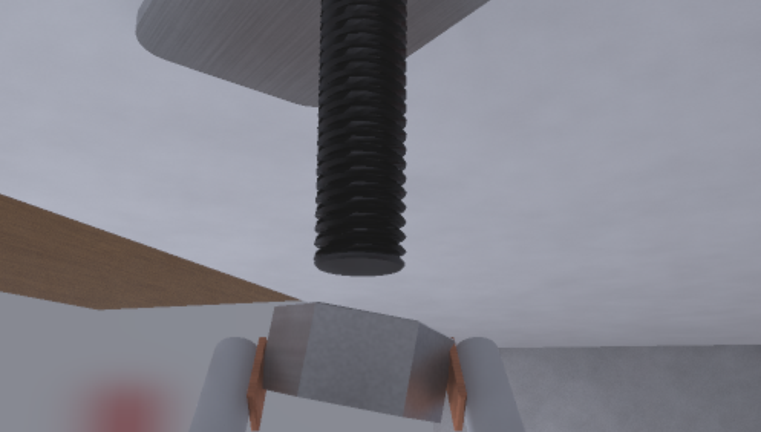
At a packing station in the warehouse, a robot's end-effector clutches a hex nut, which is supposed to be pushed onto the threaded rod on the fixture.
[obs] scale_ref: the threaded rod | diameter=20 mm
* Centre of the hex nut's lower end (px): x=364, y=322
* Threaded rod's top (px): x=359, y=267
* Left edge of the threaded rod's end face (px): x=316, y=267
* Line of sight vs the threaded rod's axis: 77.7°
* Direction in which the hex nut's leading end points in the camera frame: [0.19, -0.97, 0.13]
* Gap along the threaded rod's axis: 12 mm
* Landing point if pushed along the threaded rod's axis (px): x=365, y=263

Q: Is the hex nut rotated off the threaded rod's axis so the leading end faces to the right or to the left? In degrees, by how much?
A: Right, 9.8°

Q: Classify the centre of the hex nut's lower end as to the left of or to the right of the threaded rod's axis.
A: Right

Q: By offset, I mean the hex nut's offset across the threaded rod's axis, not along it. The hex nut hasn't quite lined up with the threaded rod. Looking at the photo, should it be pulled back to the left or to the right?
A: It should be pulled back to the left.

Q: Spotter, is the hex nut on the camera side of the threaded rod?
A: Yes

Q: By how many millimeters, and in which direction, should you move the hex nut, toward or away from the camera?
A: 4 mm away from the camera

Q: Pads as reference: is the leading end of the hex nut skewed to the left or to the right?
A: Right
